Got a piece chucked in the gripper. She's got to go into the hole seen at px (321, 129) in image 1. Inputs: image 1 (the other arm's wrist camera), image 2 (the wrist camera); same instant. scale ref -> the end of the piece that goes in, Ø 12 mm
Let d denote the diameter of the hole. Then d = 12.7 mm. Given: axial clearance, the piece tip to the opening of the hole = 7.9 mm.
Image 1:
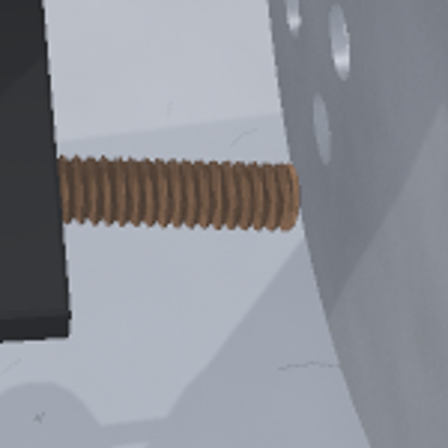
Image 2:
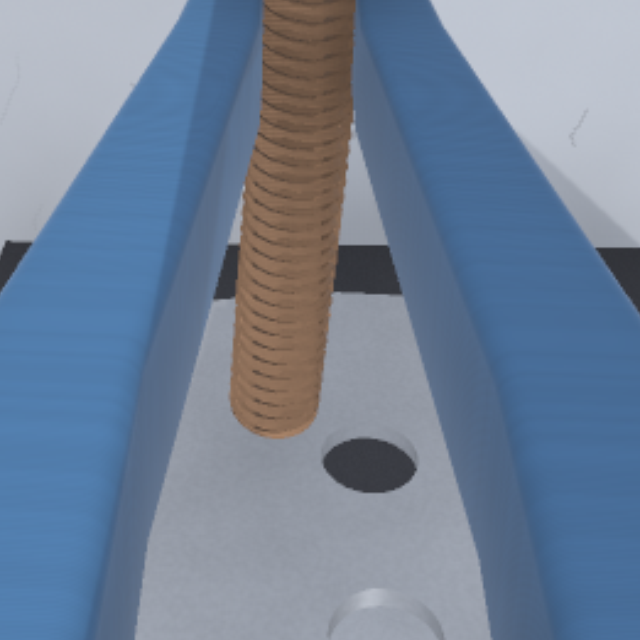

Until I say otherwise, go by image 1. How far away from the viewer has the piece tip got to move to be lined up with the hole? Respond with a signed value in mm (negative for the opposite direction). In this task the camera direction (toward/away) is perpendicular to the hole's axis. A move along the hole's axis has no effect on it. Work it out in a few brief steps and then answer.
Image 1: tip at (290, 197), hole at (321, 129)
Image 2: tip at (273, 403), hole at (369, 456)
Let g be the gap along the axis, d the offset away from image 1's camera, and s the offset downward in image 1
s ≈ 11.0 mm
In image 1 it looks 6.6 mm out along the axis: 0.98 g + 0.19 d = 6.6
In image 2 it looks 5.4 mm out along the axis: 0.76 g + 0.6 d + 0.27 s = 5.4
Solving: g = 7.9 mm, d = -5.9 mm
Answer: 5.9
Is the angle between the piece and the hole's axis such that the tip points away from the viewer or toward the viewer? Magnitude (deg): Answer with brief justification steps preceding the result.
If it were straight, the piece would be seen about 81° from end-on
It's seen about 74° from end-on
Its tail end leans 81 - 74 = 7° toward the viewer, so its tip points away from the viewer
Answer: 7° away
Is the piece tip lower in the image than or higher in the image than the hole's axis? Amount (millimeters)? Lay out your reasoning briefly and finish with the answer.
Tip at (290, 197), hole at (321, 129)
Gap along the axis ≈ 7.9 mm
Pushed straight in, it lands at (336, 192)
Its miss has a component of 64.1 px toward the bottom of the picture
Scale that way ≈ 5.83 px/mm
Offset = 64.1 / 5.83 = 11.0 mm
Answer: 11.0 mm lower
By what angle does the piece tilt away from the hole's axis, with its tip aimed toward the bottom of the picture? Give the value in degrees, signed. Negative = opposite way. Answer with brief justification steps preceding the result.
Tip at (290, 197)
30 mm back along its center line: (116, 191)
If it were straight, that would be at (115, 218)
The difference has a component of 26.8 px toward the top of the picture
At about 6.02 px/mm, that's 26.8 / 6.02 = 4.5 mm
Its tail end leans asin(4.5 / 30) = 9° that way, so its tip points toward the bottom of the picture
Answer: 9
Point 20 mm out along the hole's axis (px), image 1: (208, 142)
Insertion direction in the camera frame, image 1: [0.99, -0.11, 0.06]
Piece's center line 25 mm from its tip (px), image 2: (287, 255)
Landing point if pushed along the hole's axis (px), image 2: (274, 454)
